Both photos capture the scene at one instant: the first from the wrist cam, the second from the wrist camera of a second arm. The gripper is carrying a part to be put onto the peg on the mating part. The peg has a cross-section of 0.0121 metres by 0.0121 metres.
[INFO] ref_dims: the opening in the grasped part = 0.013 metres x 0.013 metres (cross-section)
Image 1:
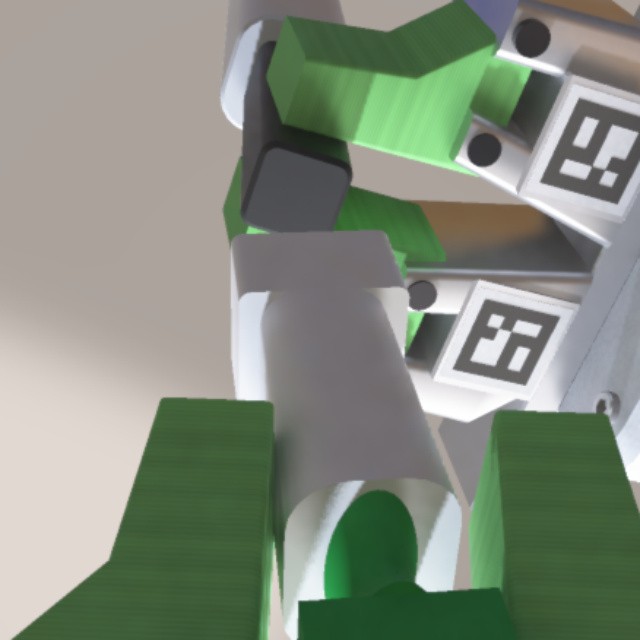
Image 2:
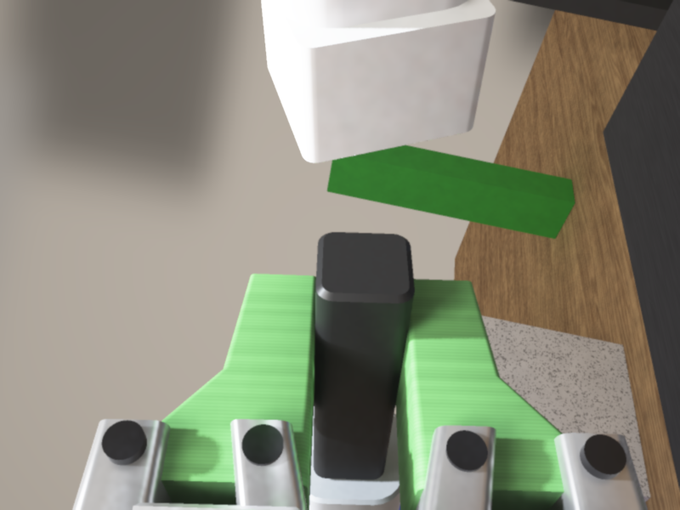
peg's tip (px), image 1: (296, 196)
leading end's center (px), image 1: (307, 298)
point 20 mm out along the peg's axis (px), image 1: (301, 267)
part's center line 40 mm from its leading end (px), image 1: (368, 562)
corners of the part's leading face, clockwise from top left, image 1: (230, 232), (388, 228), (378, 358), (231, 365)
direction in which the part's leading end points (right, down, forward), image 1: [-0.13, -0.55, 0.82]
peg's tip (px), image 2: (365, 261)
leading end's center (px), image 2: (365, 95)
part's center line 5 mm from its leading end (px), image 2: (367, 51)
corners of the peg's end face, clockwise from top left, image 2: (323, 231), (405, 234), (410, 295), (321, 292)
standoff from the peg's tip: 24 mm
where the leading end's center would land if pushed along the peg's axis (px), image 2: (353, 267)
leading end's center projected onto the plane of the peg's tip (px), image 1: (300, 208)

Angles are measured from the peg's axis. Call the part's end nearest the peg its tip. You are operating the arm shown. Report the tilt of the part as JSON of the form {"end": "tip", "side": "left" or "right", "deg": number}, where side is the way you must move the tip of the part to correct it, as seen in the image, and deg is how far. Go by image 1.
{"end": "tip", "side": "right", "deg": 4}

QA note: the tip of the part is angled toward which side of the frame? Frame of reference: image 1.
Left

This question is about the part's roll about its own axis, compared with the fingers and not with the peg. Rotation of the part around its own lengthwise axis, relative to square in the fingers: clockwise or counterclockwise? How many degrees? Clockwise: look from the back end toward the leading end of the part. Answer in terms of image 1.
clockwise, 1 degree

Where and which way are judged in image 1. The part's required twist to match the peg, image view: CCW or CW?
CW

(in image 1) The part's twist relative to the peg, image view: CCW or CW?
CCW

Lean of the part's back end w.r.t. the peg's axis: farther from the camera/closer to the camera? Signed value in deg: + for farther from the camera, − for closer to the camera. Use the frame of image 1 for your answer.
4

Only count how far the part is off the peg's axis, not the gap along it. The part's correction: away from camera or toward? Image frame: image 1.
Toward the camera.
